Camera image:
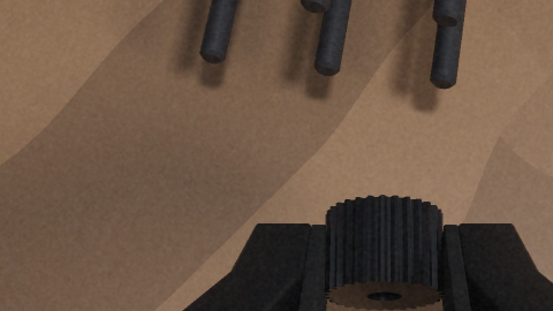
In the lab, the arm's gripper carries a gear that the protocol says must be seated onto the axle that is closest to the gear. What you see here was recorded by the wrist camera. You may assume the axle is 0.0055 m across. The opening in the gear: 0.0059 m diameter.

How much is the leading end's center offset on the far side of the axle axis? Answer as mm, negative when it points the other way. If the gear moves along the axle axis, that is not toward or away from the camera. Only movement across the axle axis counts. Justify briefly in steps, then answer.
Leading end at [384, 215], axle at [446, 21]
Gap along the axis ≈ 36.3 mm
Pushed straight on, it lands at [411, 32]
Its miss has a component of 15.8 px to the far side
Scale that way ≈ 2.87 px/mm
Offset = 15.8 / 2.87 = 5.5 mm
Answer: 5.5

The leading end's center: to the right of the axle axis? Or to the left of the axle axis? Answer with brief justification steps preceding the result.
Leading end at [384, 215], axle at [446, 21]
Gap along the axis ≈ 36.3 mm
Pushed straight on, it lands at [411, 32]
Its miss has a component of 33.6 px left
Scale that way ≈ 5.47 px/mm
Offset = 33.6 / 5.47 = 6.1 mm
Answer: left

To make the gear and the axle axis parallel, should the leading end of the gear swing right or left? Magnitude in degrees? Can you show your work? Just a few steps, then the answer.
Leading end at [384, 215]
10 mm back along its center line: [384, 271]
If it were straight, that would be at [376, 270]
The difference has a component of 8.1 px right
At about 5.91 px/mm, that's 8.1 / 5.91 = 1.4 mm
Its back end leans asin(1.4 / 10) = 8° that way, so its leading end points left
Answer: right, 8 deg
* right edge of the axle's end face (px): [457, 23]
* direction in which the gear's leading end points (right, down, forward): [0.00, -0.94, 0.33]
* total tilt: 8 deg
